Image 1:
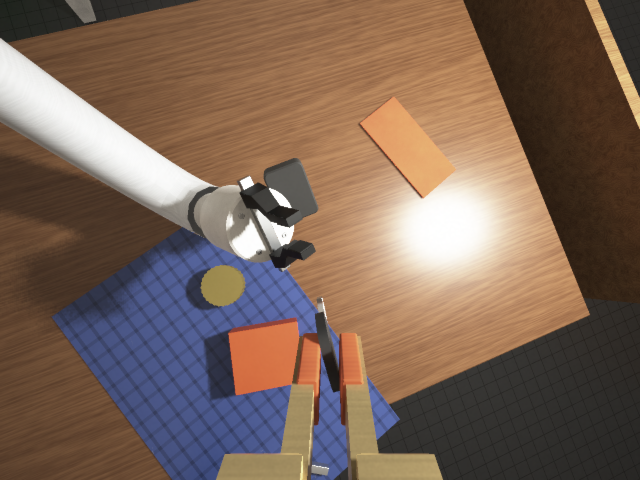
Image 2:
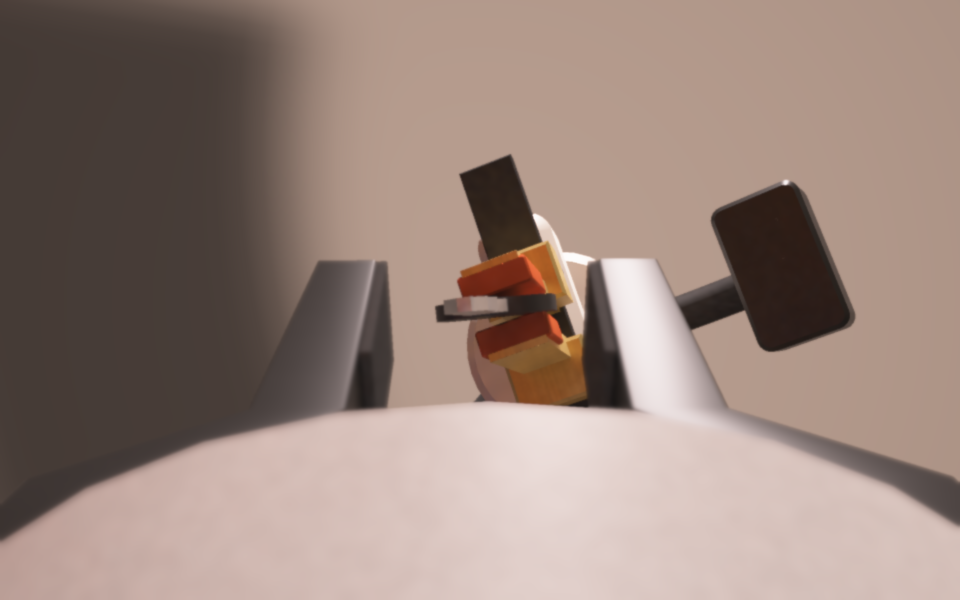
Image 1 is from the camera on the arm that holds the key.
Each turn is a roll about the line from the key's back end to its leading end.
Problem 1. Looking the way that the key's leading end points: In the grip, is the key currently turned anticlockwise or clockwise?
anticlockwise

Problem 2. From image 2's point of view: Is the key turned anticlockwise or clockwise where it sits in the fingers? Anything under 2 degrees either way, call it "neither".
clockwise

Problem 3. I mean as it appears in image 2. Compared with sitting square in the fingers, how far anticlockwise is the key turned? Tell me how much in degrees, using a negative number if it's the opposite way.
-14
